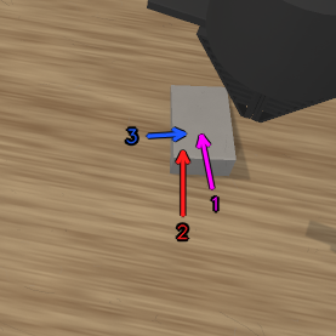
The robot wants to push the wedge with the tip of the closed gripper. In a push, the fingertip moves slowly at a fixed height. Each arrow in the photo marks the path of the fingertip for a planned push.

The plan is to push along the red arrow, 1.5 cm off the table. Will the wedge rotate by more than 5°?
Yes
